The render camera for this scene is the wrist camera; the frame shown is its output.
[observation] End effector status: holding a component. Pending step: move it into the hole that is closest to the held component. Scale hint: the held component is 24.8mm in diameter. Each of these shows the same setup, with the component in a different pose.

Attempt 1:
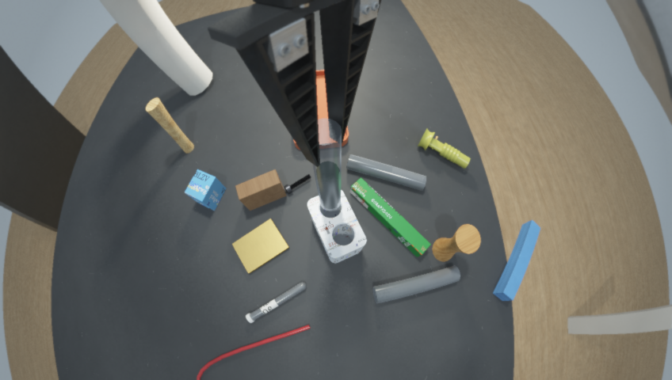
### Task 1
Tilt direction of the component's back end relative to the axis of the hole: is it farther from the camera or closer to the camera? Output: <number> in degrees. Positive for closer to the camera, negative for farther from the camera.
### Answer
-2
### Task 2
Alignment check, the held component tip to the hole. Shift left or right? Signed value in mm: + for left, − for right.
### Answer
0.1
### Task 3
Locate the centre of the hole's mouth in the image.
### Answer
(330,207)
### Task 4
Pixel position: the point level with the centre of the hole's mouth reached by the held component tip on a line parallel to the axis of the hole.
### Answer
(330,208)
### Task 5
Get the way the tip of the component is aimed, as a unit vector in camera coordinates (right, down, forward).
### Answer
[0.01, 0.43, 0.90]

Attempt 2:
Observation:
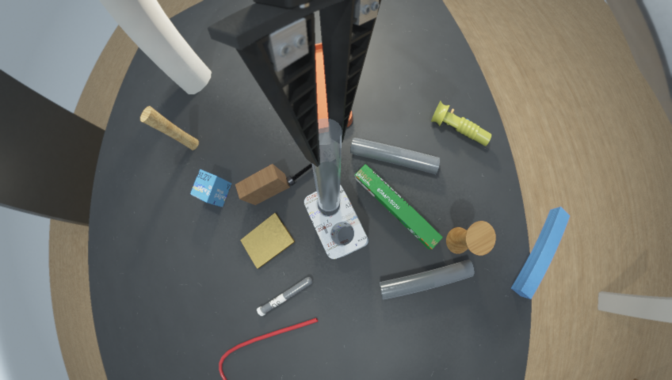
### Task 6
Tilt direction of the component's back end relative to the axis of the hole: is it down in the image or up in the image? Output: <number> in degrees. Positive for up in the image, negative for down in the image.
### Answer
12
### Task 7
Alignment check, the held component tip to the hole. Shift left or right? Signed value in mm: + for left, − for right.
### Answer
1.6
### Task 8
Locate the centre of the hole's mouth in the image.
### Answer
(328,204)
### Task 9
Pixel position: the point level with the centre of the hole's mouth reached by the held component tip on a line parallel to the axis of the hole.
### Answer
(329,202)
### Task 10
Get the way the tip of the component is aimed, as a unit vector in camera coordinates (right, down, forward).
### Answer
[0.00, 0.43, 0.90]

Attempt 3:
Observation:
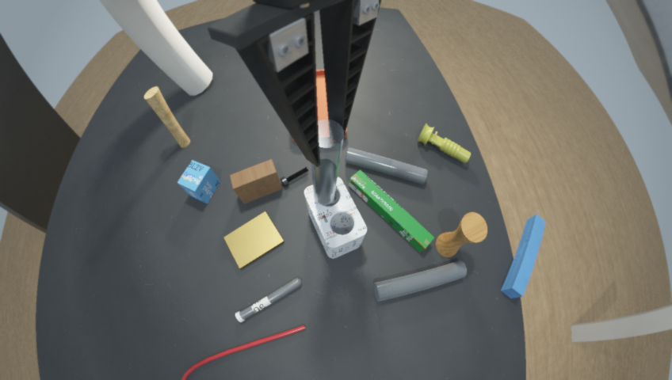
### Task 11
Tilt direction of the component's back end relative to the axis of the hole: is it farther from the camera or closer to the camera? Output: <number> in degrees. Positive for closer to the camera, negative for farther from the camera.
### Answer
6
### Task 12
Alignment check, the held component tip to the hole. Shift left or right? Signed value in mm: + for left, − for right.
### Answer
-5.4
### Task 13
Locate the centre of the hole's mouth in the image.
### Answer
(328,195)
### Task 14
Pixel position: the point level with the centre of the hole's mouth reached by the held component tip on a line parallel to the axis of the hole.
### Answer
(324,197)
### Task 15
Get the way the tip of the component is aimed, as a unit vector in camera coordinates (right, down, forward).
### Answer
[-0.06, 0.37, 0.93]

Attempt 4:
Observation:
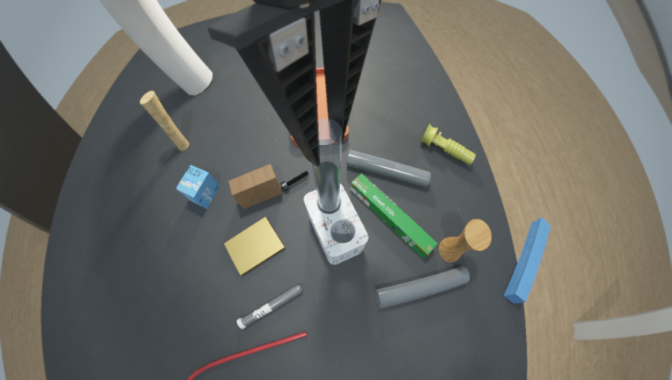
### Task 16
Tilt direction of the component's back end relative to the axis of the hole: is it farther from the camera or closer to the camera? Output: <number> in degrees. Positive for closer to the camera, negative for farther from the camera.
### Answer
0
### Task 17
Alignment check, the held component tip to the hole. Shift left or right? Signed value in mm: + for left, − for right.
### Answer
0.0
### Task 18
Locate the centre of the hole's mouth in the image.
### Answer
(329,202)
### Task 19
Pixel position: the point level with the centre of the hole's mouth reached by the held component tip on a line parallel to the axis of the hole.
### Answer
(329,202)
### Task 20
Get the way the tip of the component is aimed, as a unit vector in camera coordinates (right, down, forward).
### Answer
[0.00, 0.43, 0.90]

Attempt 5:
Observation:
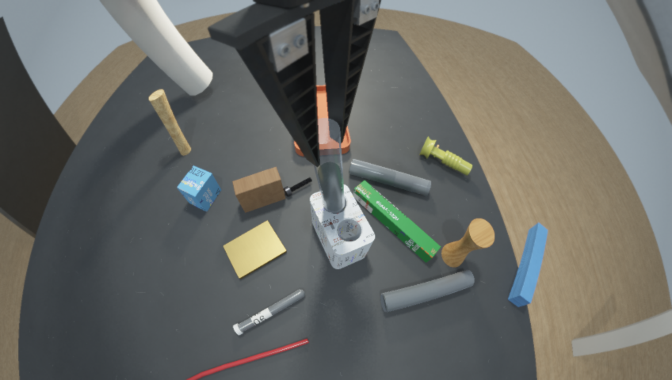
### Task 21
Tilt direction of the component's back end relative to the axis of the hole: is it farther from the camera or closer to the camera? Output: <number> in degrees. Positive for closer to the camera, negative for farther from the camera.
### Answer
7
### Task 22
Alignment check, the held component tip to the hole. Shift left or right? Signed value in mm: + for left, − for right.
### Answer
-0.9
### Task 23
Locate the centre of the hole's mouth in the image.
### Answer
(335,202)
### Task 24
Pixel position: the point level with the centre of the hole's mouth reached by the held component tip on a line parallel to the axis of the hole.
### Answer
(334,204)
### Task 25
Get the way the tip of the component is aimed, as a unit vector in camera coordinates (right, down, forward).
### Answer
[0.06, 0.45, 0.89]

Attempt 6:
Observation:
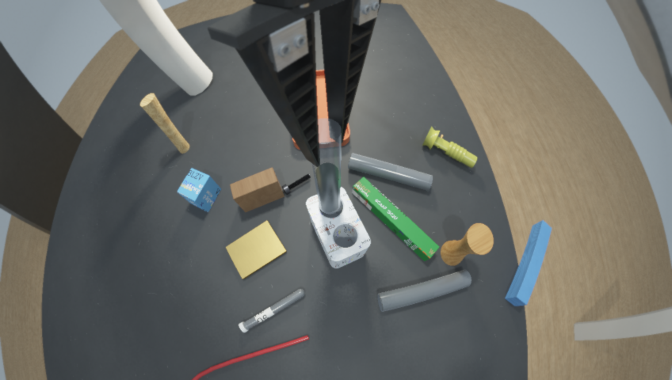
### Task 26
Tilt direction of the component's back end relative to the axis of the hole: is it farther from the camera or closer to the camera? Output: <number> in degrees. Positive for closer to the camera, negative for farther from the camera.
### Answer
-2
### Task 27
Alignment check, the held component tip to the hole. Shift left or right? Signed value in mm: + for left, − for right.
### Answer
-1.8
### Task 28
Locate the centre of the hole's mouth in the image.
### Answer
(331,206)
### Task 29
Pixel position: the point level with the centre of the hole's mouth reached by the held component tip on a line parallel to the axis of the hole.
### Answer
(329,205)
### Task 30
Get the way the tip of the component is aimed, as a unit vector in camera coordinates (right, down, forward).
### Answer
[0.01, 0.46, 0.89]
